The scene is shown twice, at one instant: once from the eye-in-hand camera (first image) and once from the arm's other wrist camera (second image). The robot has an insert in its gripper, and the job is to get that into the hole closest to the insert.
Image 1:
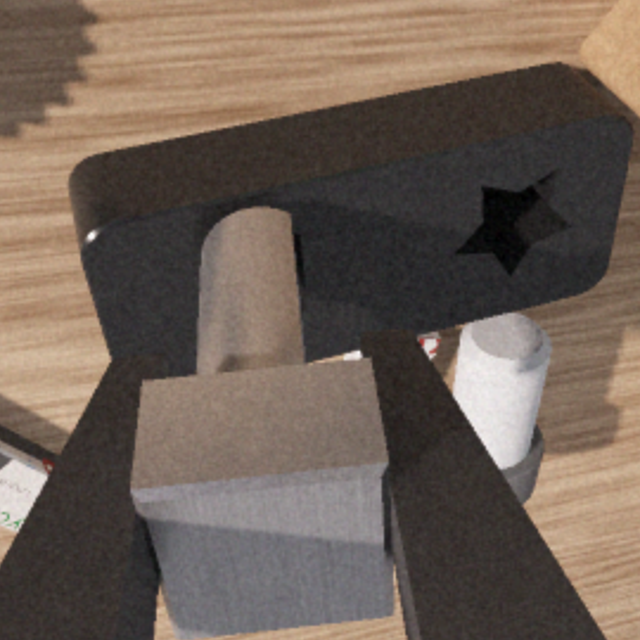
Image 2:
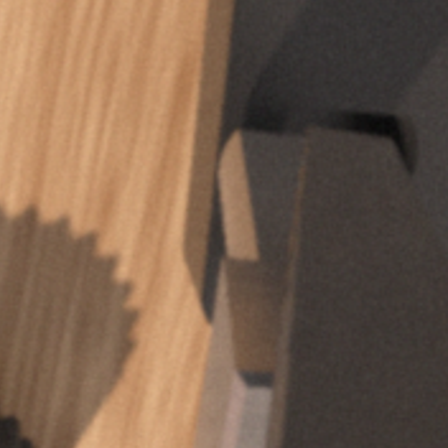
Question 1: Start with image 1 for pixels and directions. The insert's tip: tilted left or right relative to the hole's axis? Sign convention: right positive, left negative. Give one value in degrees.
+11
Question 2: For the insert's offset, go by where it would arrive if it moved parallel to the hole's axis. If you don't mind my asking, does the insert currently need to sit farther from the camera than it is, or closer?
farther
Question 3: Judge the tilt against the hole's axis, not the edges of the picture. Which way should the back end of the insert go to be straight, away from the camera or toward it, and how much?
Away from the camera, 7 degrees.
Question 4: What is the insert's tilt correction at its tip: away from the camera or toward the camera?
The tip needs 7° toward the camera.
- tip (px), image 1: (261,258)
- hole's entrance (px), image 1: (269,281)
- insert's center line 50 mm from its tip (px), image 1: (271,492)
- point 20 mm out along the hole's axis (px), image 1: (300,358)
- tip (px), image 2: (291,172)
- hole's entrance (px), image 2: (348,154)
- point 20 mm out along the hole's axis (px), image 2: (389,200)
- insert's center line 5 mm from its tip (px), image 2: (295,191)
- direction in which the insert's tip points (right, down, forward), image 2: [-0.19, -0.56, 0.81]
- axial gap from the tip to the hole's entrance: 5 mm
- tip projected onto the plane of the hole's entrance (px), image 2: (283,161)
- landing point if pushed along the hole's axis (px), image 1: (253,240)
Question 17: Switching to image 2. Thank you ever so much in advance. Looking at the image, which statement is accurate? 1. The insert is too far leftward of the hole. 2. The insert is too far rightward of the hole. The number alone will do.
1
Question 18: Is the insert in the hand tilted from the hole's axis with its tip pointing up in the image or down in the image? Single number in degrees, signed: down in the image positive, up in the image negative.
-11
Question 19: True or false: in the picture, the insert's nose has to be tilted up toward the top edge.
False
